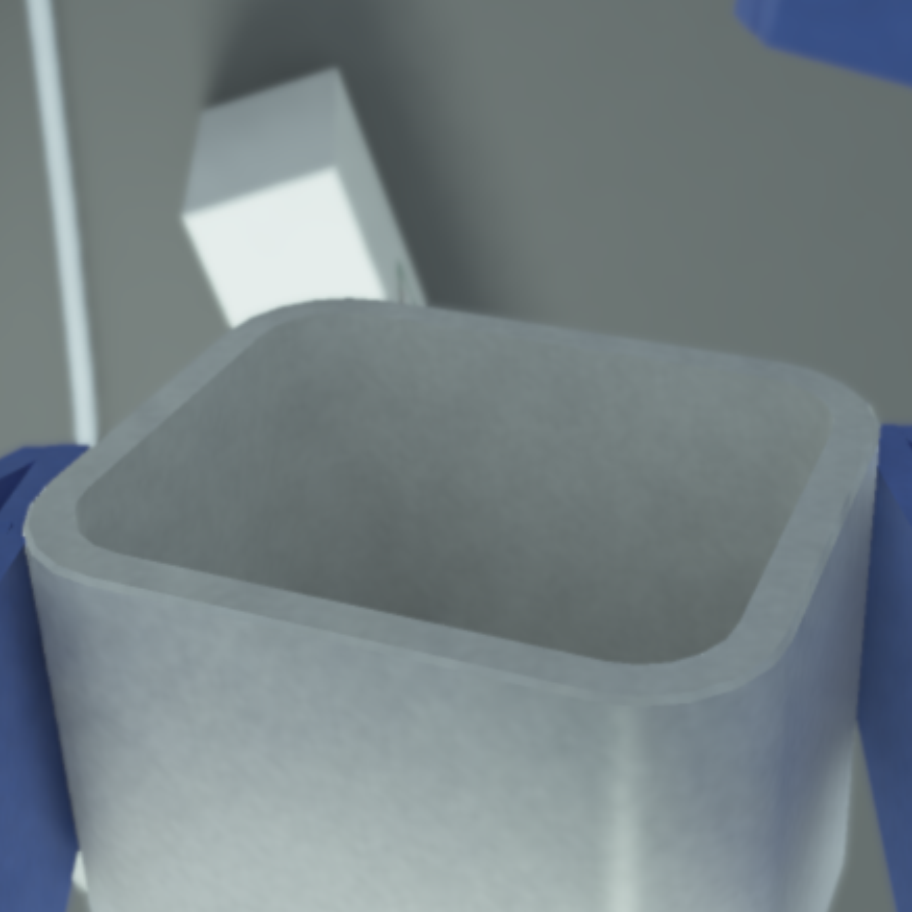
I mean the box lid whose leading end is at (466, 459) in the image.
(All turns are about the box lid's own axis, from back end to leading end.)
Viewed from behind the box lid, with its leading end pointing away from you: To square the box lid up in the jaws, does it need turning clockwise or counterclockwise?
clockwise

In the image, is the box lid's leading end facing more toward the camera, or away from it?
toward
